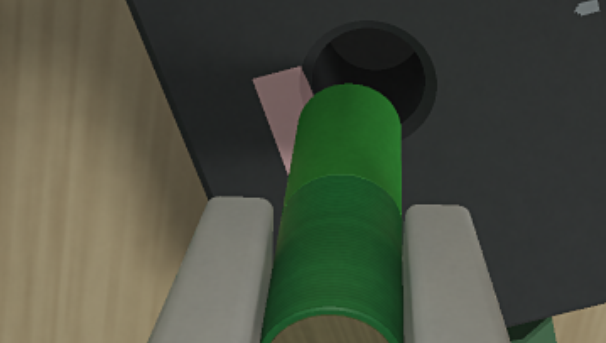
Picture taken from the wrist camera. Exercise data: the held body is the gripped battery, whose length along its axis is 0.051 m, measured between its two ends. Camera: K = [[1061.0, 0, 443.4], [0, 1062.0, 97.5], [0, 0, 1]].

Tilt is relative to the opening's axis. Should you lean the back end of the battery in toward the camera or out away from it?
toward

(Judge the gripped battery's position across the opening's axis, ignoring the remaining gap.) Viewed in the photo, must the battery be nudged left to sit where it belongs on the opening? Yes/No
No

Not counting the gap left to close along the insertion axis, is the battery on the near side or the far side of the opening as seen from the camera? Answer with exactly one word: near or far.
far
